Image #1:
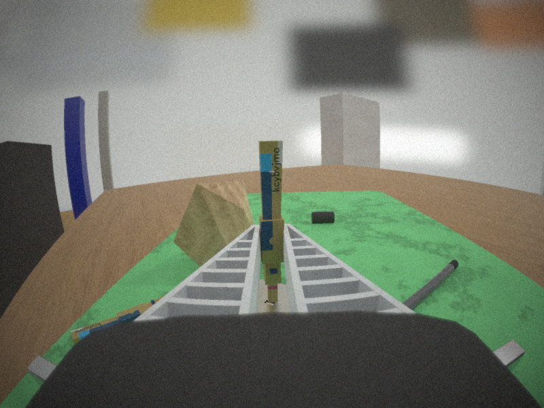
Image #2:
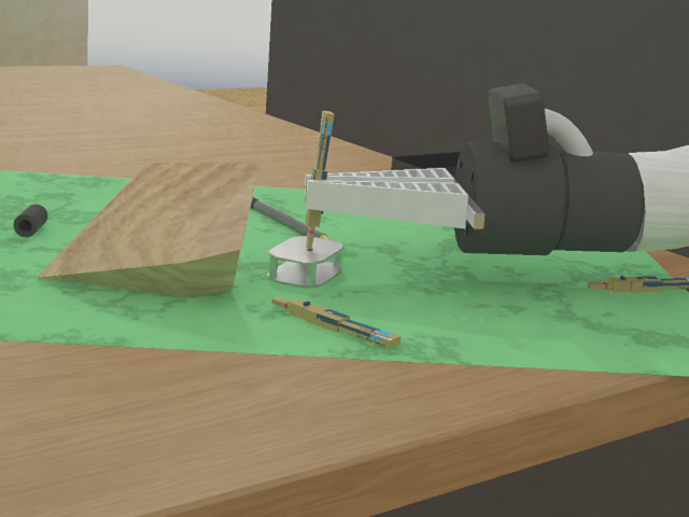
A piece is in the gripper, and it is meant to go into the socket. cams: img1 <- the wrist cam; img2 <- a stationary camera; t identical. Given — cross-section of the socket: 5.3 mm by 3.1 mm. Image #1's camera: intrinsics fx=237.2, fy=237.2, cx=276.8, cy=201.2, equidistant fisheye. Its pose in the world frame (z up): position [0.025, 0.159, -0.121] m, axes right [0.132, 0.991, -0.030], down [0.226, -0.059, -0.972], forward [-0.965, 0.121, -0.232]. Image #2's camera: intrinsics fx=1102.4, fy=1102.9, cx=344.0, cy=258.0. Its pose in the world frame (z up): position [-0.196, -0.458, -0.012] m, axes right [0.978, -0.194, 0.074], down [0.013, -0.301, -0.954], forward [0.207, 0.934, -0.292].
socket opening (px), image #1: (269, 302)
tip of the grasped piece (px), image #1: (272, 300)
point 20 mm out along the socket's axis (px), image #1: (267, 271)
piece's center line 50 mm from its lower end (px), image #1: (271, 215)
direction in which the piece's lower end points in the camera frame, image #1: [0.00, 0.95, 0.30]
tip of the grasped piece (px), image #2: (308, 248)
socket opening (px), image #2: (310, 249)
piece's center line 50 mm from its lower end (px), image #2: (320, 166)
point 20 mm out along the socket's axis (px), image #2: (312, 217)
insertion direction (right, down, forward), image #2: [-0.07, 0.95, 0.29]
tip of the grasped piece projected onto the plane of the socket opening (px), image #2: (308, 248)
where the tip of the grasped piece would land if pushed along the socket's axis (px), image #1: (272, 301)

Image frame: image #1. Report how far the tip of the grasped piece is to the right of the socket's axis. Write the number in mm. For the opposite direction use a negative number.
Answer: 1.7

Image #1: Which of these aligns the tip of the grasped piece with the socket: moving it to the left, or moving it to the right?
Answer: left

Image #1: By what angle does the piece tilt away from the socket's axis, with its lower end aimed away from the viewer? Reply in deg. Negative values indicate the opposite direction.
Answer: 4

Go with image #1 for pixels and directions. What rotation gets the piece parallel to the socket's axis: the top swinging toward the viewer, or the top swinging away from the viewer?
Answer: away

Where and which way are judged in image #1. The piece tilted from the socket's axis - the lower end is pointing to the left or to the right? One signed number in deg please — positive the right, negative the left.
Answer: -1

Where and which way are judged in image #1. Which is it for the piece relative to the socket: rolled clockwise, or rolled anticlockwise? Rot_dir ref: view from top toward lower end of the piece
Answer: anticlockwise

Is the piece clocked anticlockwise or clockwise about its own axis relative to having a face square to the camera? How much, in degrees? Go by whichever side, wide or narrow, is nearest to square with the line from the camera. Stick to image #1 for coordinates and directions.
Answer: Hard to tell from this view: probably between 26° clockwise and 17° anticlockwise. A closer look or another angle would help.

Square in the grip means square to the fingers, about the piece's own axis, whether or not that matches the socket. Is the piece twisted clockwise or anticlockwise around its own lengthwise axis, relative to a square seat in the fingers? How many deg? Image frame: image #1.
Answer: Can't tell exactly from this view: probably between 15° clockwise and 15° anticlockwise. A closer look or another angle would help.

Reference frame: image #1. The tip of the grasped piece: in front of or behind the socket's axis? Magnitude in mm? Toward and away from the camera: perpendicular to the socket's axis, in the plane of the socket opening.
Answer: behind, 0.6 mm
